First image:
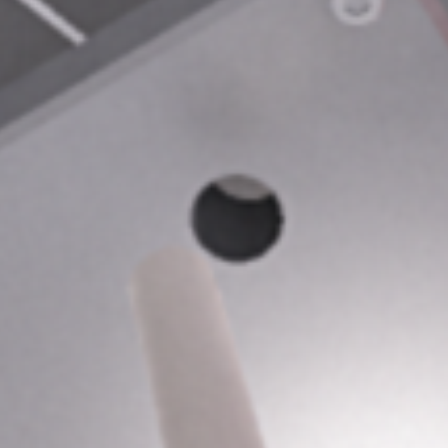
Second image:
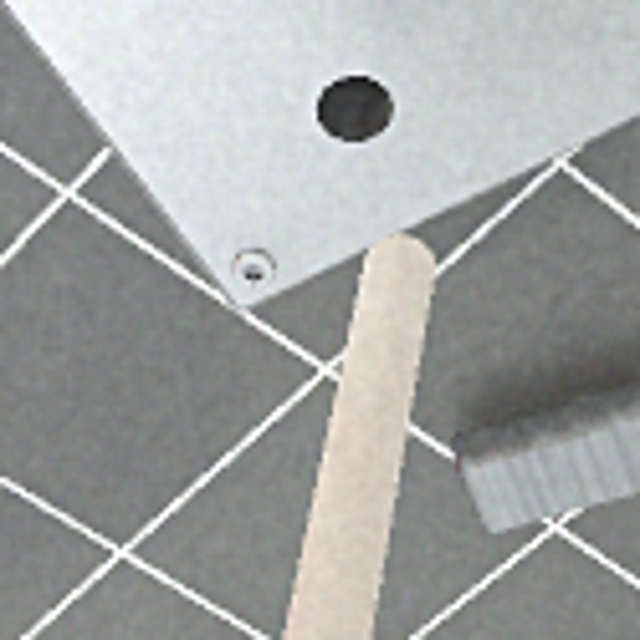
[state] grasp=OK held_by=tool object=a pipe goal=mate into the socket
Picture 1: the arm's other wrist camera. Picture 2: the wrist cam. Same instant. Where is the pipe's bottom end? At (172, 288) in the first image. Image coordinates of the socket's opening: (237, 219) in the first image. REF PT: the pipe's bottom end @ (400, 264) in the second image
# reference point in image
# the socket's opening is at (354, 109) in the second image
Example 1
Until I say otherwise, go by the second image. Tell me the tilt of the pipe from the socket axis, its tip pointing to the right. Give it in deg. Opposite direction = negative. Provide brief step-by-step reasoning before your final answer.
Tip at (400, 264)
30 mm back along its center line: (361, 464)
If it were straight, that would be at (419, 468)
The difference has a component of 57.7 px to the left
At about 11.77 px/mm, that's 57.7 / 11.77 = 4.9 mm
Its back end leans asin(4.9 / 30) = 9° that way, so its tip points to the right
Final answer: 9
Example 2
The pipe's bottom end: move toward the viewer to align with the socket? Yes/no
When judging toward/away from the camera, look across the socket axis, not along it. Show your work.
The second image: tip at (400, 264), socket at (354, 109)
The first image: tip at (172, 288), socket at (237, 219)
Let g be the gap along the axis, d the offset away from the second image's camera, and s the offset to the right in the second image
s ≈ 3.2 mm
In the second image it looks 14.8 mm out along the axis: 0.53 g + 0.85 d - 0.01 s = 14.8
In the first image it looks 6.2 mm out along the axis: 0.31 g - 0.9 d + 0.29 s = 6.2
Solving: g = 24.1 mm, d = 2.4 mm
Final answer: yes
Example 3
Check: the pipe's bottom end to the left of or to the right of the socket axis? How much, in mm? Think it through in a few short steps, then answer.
Tip at (400, 264), socket at (354, 109)
Gap along the axis ≈ 24.0 mm
Pushed straight in, it lands at (388, 127)
Its miss has a component of 31.4 px to the right
Scale that way ≈ 9.85 px/mm
Offset = 31.4 / 9.85 = 3.2 mm
Final answer: 3.2 mm right
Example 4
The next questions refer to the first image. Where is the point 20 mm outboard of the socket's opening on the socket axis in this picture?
(221, 297)
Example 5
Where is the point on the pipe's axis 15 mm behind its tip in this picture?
(189, 355)
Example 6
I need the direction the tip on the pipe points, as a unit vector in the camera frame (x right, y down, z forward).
[-0.19, -0.25, 0.95]
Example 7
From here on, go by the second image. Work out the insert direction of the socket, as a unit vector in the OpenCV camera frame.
[-0.02, -0.66, 0.75]
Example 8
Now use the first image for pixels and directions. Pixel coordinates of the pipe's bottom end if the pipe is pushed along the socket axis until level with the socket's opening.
(195, 194)
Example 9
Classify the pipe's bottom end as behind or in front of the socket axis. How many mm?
1.3 mm in front
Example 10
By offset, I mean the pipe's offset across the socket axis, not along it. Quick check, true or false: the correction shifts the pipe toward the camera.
False
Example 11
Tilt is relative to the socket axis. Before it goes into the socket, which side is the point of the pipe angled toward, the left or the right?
It's angled toward the left.
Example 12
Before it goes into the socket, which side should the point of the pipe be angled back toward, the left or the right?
It should be angled back toward the right.
